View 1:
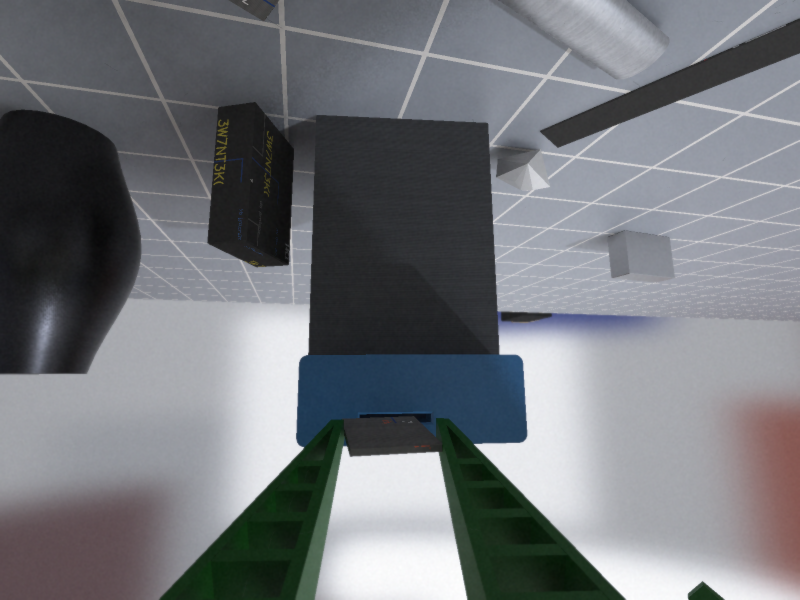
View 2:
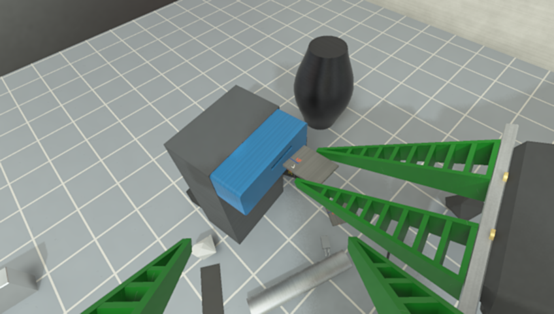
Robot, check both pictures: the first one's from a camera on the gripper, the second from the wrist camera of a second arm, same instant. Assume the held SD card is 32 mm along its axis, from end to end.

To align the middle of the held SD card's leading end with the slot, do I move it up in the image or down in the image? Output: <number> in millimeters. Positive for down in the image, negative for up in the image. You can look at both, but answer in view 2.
5.4
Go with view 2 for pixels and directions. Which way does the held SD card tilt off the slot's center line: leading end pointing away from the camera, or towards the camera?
away
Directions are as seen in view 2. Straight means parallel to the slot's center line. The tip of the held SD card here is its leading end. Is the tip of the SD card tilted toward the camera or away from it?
away
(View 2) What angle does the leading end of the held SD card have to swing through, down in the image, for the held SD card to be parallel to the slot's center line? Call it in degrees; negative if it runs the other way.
2
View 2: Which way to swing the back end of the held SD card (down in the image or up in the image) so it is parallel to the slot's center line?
up
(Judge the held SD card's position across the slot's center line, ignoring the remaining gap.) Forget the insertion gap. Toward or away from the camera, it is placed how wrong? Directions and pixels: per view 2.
Too far away from the camera
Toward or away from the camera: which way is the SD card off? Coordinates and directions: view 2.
Away from the camera
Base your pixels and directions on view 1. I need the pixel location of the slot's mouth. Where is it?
[395, 418]
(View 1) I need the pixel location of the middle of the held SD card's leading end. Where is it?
[378, 420]
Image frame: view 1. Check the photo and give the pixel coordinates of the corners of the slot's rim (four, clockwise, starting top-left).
[359, 414], [431, 413], [431, 422], [359, 423]
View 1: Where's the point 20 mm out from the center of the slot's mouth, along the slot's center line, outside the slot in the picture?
[400, 425]
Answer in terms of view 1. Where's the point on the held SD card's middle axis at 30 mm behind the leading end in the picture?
[396, 447]
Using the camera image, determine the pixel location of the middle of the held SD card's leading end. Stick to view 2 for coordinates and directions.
[293, 155]
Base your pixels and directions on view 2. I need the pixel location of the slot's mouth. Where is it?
[282, 157]
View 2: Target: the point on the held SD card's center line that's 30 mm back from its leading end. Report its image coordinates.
[325, 175]
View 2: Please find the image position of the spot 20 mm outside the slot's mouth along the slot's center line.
[304, 170]
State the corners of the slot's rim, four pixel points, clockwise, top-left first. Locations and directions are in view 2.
[291, 145], [291, 147], [272, 169], [272, 167]
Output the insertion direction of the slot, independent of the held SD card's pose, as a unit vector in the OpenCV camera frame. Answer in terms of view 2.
[-0.80, -0.47, 0.38]
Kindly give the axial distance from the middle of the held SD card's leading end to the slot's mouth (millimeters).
5.9 mm
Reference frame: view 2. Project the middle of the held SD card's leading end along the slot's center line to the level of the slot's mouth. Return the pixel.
[287, 151]
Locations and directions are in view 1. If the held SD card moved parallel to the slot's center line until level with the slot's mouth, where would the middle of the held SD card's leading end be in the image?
[377, 418]
